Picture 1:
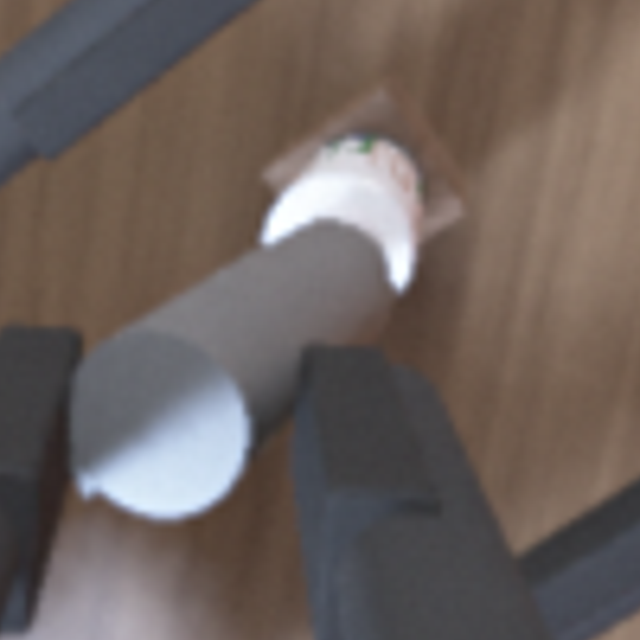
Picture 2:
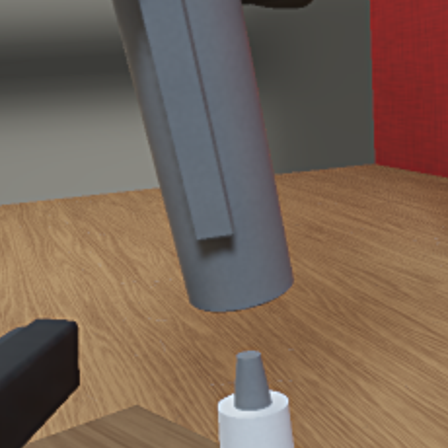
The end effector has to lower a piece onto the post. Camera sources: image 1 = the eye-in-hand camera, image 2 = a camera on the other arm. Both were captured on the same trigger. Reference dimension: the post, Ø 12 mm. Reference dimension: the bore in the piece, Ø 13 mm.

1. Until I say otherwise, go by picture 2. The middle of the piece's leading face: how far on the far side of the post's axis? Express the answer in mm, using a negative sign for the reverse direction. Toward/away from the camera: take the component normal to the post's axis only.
2.1

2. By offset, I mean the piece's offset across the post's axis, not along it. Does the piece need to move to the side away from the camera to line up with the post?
No

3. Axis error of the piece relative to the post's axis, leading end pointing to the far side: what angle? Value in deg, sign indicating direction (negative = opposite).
6

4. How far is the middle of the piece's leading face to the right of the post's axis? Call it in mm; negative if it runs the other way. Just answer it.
-0.1

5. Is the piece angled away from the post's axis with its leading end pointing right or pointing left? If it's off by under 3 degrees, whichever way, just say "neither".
Right
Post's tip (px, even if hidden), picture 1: [324, 280]
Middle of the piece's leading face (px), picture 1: [328, 285]
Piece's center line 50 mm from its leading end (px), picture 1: [182, 402]
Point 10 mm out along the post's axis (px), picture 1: [315, 299]
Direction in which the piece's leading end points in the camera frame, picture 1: [0.33, -0.26, 0.91]
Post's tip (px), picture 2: [248, 354]
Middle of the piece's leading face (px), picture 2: [241, 290]
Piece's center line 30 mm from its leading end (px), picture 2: [194, 80]
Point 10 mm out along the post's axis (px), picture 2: [242, 290]
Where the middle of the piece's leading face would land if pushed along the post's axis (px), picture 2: [247, 350]
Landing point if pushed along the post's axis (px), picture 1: [336, 268]
